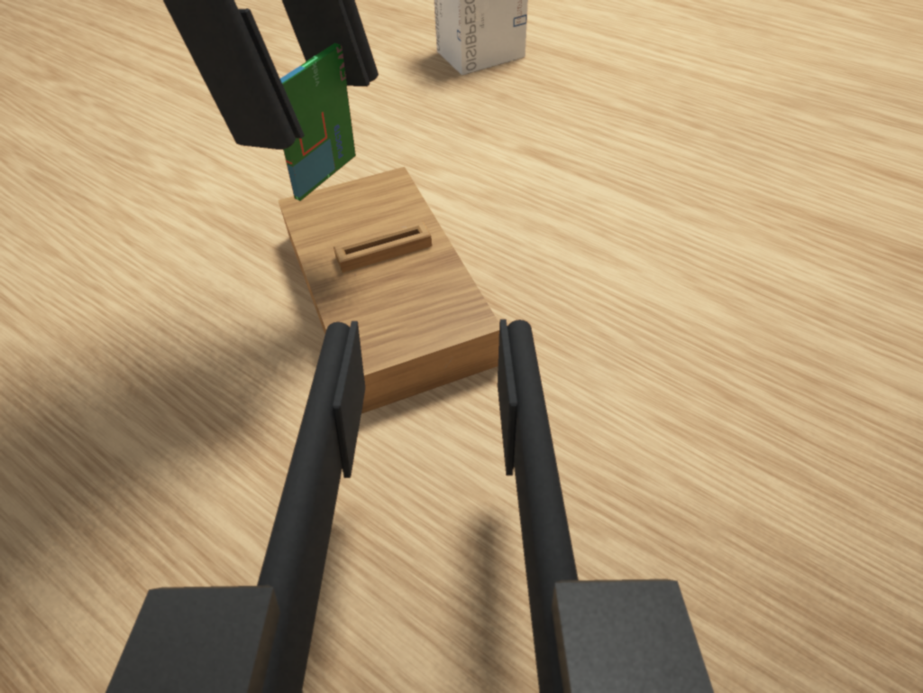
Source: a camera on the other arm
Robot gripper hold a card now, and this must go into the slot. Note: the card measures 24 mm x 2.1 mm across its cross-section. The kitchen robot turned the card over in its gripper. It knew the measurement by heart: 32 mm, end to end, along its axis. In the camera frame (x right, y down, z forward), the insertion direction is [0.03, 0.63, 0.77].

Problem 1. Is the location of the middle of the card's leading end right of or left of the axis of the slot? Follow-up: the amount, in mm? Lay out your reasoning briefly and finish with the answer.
Leading end at (326, 177), slot at (382, 240)
Gap along the axis ≈ 27.9 mm
Pushed straight in, it lands at (343, 253)
Its miss has a component of 40.7 px left
Scale that way ≈ 3.25 px/mm
Offset = 40.7 / 3.25 = 12.5 mm
Answer: 12.5 mm left
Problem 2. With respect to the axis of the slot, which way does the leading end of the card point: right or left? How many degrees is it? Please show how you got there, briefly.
Leading end at (326, 177)
30 mm back along its center line: (307, 72)
If it were straight, that would be at (302, 72)
The difference has a component of 5.0 px right
At about 4.25 px/mm, that's 5.0 / 4.25 = 1.2 mm
Its top leans asin(1.2 / 30) = 2° that way, so its leading end points left
Answer: 2° left
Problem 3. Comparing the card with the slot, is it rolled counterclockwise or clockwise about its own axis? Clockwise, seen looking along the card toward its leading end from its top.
Counterclockwise
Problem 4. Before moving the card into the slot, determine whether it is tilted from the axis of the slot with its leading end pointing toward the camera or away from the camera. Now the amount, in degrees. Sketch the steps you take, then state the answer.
If it were straight, the card would be seen about 55° from end-on
It's seen about 54° from end-on
Its top leans 55 - 54 = 1° toward the camera, so its leading end points away from the camera
Answer: 1° away
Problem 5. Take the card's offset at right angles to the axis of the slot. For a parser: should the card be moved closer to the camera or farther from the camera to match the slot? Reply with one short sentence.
It should be moved farther from the camera.
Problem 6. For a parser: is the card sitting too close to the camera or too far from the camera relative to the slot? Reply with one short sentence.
It is too close to the camera.
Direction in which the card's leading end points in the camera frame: [-0.01, 0.63, 0.78]
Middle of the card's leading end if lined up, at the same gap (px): (370, 164)
